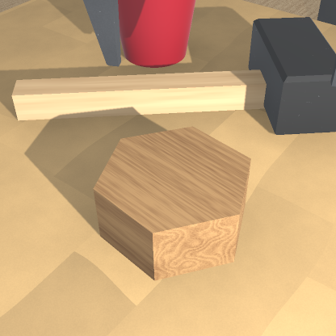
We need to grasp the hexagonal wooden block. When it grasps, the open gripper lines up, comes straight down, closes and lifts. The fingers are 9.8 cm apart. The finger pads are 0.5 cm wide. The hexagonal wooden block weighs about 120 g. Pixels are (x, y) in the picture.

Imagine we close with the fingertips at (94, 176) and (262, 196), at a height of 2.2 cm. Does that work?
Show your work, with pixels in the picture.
Way in: clear.
The fingers overlap it by 1.5 cm from their tips.
Width at the pads: 7.7 cm
Once gripped, the pads press on it head-on.
Weight: about 120 g
Center of mass: (175, 197), 0.6 cm horizontally from the middle of where it's gripped
The pads can hold that.
Answer: Yes.
